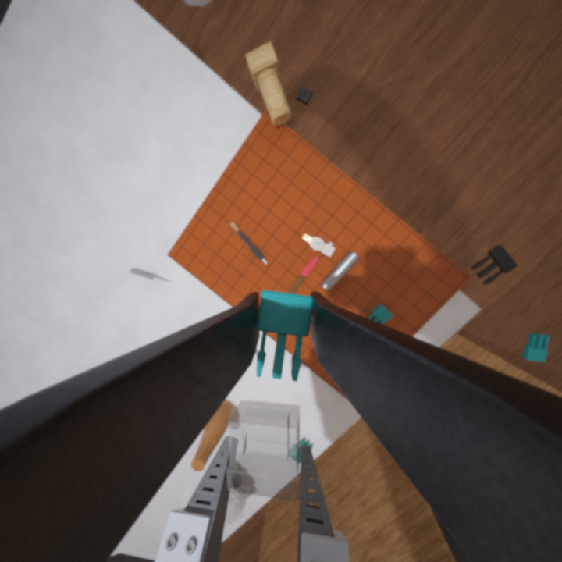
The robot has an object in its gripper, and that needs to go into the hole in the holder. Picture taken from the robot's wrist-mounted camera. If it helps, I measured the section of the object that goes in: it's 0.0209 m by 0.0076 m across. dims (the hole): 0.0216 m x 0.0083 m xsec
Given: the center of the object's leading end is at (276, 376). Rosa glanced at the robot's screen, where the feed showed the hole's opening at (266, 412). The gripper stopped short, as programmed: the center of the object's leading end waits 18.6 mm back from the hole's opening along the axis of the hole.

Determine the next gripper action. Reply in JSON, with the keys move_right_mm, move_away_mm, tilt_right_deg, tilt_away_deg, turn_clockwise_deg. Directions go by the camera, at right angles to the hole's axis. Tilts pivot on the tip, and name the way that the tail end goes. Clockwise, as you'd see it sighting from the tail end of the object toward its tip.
{"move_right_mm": -4.9, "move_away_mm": 1.7, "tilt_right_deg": -8, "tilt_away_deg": -6, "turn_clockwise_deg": 11}
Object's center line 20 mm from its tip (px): (282, 333)
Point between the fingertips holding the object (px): (284, 314)
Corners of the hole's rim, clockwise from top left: (247, 405), (289, 409), (287, 420), (241, 416)
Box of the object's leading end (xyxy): [256, 371, 297, 381]
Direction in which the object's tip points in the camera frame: [-0.13, 0.99, -0.07]
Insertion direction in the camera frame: [0.00, 1.00, 0.04]
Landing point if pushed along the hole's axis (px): (276, 414)
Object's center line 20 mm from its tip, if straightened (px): (276, 334)
